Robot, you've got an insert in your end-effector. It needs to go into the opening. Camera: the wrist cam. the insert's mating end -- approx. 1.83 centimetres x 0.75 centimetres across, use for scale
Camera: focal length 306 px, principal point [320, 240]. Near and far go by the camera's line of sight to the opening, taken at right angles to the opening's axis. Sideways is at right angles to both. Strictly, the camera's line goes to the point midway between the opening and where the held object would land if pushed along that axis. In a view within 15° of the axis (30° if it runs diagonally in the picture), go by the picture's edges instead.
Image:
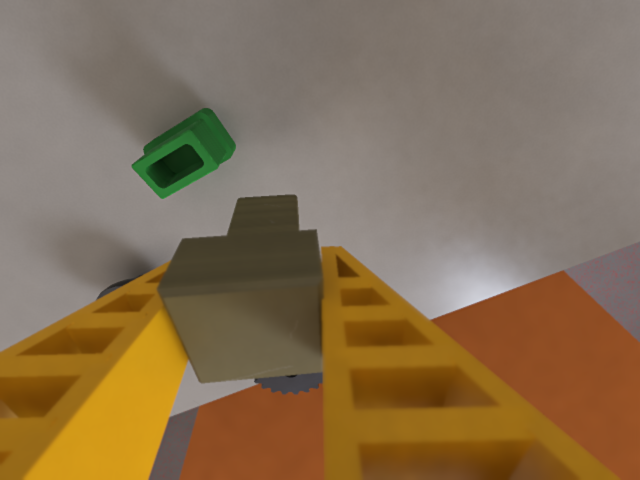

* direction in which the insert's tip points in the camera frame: [-0.08, -0.57, 0.82]
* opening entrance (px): [174, 167]
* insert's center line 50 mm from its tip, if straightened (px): [241, 341]

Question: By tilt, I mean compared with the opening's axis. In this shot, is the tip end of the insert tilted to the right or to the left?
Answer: It's tilted to the left.

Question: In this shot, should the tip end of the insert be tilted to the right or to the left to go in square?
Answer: It should be tilted to the right.
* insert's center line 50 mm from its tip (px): [253, 339]
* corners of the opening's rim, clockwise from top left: [142, 169], [188, 141], [206, 164], [161, 190]
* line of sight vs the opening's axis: 31°

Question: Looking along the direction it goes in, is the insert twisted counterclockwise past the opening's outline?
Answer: No.
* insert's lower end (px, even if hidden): [268, 205]
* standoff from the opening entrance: 14.3 mm

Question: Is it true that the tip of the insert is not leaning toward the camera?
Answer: Yes

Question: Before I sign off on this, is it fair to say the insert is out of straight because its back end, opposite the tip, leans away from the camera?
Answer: No
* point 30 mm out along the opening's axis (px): [133, 212]
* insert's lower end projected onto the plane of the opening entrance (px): [272, 185]

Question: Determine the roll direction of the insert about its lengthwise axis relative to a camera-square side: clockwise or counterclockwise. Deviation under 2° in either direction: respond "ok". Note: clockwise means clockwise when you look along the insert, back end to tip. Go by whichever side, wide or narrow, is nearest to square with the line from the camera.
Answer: counterclockwise
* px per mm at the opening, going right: 3.4
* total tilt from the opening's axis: 2°
